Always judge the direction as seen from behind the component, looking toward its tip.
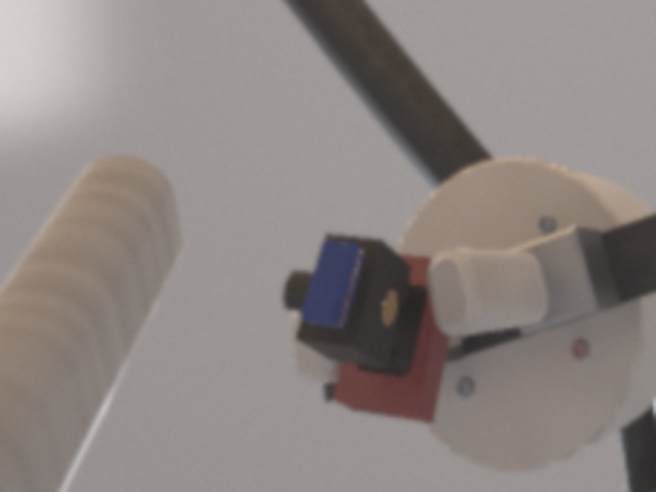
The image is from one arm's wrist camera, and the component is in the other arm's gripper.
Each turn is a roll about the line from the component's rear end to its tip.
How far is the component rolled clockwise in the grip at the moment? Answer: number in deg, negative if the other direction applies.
-20
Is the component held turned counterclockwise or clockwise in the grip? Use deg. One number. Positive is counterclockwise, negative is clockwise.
20
